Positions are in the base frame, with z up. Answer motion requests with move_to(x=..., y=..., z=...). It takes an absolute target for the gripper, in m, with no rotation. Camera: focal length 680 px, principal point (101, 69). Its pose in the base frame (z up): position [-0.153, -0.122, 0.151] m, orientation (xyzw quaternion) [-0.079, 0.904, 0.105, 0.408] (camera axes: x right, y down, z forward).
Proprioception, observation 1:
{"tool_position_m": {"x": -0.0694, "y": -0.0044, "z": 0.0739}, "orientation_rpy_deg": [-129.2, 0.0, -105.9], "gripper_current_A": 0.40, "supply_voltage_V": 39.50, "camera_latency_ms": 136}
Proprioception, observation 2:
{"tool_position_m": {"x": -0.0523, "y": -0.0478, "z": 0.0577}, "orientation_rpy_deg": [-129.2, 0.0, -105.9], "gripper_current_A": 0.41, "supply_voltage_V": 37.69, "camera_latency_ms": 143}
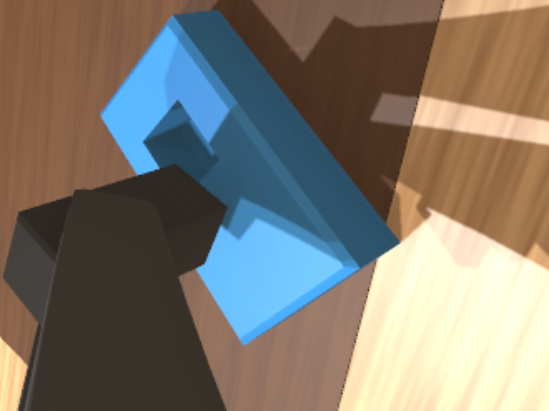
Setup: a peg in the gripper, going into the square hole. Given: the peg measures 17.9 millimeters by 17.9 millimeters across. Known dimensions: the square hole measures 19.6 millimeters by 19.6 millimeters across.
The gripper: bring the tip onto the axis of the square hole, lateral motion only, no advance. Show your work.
Now at {"x": -0.0523, "y": -0.0478, "z": 0.0577}
Move by {"x": 0.0135, "y": -0.0101, "z": 0.0000}
x: -0.0523 + 0.0135 = -0.0388
y: -0.0478 - 0.0101 = -0.0579
z: 0.0577 + 0.0000 = 0.0577
=> move_to(x=-0.0388, y=-0.0579, z=0.0577)
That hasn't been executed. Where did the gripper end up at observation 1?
{"x": -0.0694, "y": -0.0044, "z": 0.0739}
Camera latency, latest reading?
143 ms
